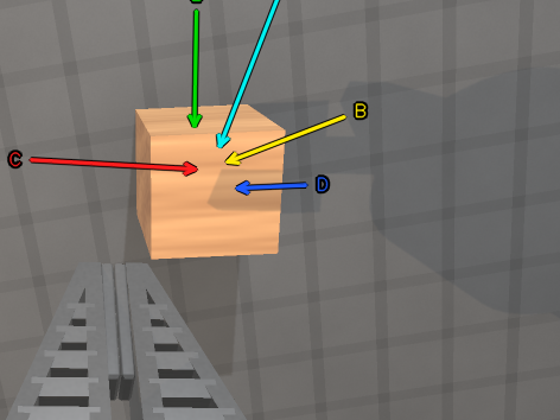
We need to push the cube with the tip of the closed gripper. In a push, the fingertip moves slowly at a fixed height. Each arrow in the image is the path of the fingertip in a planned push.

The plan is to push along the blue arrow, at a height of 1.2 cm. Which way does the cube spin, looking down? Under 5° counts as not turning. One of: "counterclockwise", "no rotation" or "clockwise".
clockwise
